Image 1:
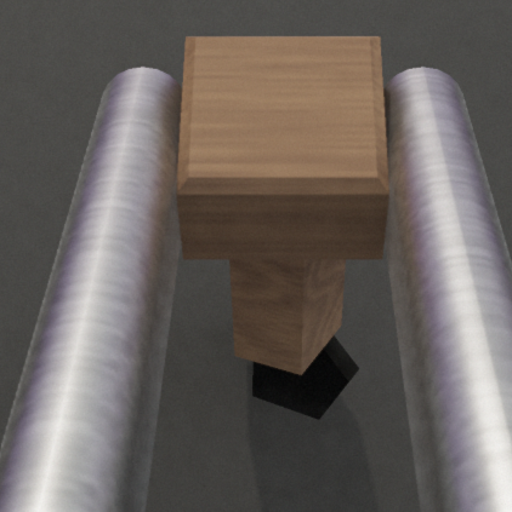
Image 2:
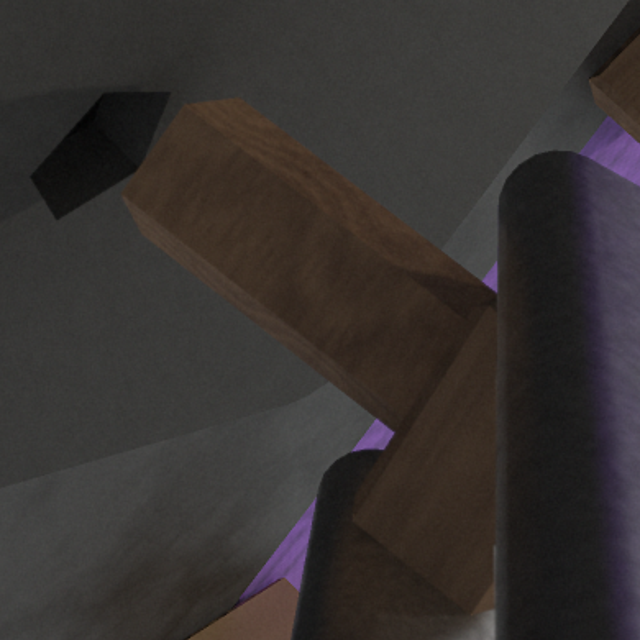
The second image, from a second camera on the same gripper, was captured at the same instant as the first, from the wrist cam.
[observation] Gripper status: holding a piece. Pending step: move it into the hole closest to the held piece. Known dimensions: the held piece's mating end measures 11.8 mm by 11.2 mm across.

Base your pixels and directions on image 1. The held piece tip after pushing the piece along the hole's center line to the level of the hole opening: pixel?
(279, 341)
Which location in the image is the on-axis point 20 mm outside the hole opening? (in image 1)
(321, 279)
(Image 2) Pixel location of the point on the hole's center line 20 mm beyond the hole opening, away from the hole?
(297, 348)
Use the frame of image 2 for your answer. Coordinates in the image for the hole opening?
(101, 150)
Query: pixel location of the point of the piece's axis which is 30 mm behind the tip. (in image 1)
(282, 152)
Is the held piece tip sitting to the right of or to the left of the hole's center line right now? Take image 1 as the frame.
left
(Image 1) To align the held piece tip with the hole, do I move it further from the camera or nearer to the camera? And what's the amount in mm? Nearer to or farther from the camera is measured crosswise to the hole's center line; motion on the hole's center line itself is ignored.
nearer, 2.2 mm
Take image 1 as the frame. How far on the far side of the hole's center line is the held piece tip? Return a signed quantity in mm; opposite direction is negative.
+2.2
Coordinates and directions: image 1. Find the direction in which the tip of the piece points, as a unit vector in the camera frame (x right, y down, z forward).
[0.00, 0.62, 0.79]
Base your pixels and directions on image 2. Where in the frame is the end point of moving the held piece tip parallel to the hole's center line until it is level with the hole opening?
(142, 123)
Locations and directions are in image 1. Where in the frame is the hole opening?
(300, 365)
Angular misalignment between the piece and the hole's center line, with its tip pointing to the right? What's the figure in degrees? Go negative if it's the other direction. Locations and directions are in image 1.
+6
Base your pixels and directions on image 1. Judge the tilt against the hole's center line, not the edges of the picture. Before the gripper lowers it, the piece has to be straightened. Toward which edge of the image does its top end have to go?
Right
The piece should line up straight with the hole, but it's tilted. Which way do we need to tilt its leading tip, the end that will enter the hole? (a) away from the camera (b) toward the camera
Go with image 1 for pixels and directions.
a
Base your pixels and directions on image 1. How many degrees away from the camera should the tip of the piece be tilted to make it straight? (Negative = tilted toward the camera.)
4°
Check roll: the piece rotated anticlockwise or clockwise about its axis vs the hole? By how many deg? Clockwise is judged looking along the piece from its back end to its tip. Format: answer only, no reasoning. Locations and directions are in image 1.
anticlockwise, 1°
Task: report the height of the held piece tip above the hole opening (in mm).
4.0 mm
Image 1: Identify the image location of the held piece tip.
(282, 325)
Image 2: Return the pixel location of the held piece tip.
(180, 161)
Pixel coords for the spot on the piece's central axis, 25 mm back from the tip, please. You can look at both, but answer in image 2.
(461, 378)
